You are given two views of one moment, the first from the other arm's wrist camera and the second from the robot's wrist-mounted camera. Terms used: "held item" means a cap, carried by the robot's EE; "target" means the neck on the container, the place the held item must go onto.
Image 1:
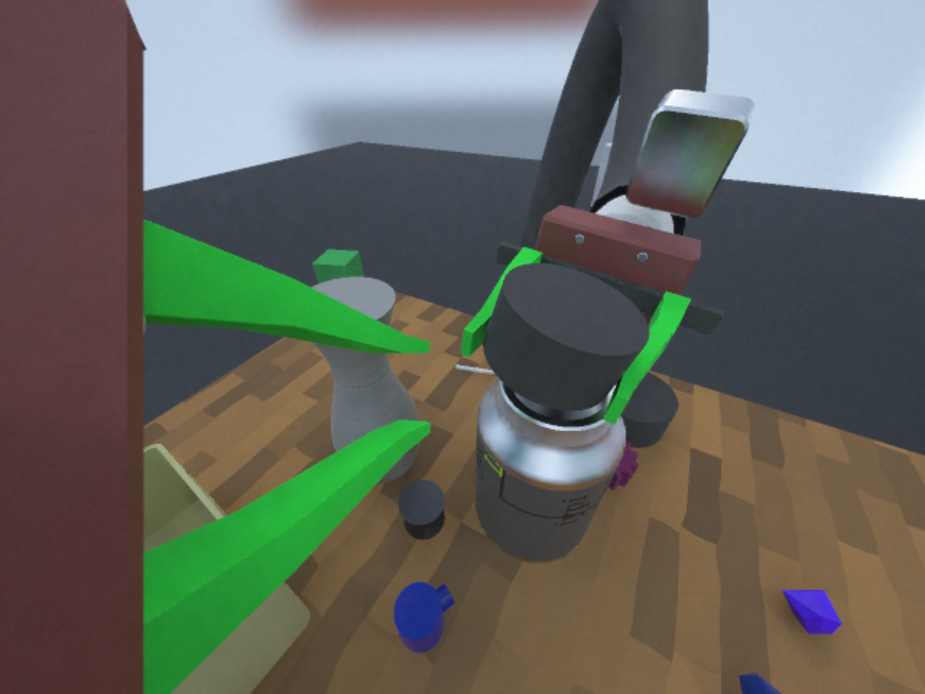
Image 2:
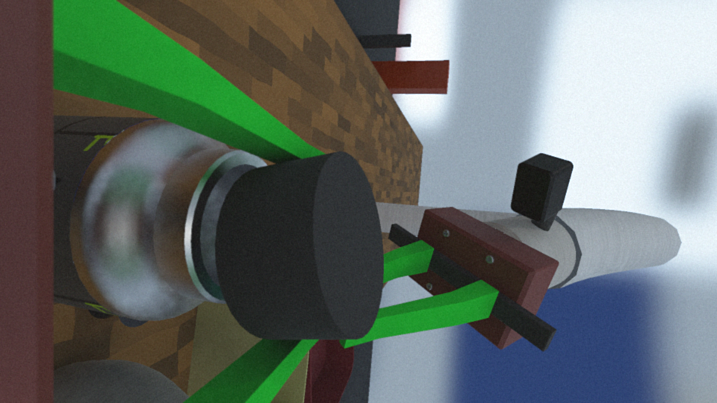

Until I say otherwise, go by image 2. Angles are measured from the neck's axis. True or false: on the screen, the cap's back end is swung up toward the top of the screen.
True

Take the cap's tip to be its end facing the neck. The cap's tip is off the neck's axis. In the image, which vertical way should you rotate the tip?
Up

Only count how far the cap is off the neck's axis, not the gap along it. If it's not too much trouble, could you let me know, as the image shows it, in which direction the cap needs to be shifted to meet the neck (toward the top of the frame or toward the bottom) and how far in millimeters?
Toward the top of the frame, 6 mm

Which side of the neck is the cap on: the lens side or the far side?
the far side

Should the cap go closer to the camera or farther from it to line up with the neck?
Closer

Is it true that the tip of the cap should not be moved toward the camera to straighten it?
No

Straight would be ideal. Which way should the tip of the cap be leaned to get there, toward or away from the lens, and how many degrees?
Toward the lens, 7°

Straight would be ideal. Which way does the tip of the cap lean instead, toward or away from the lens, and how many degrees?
Away from the lens, 7°
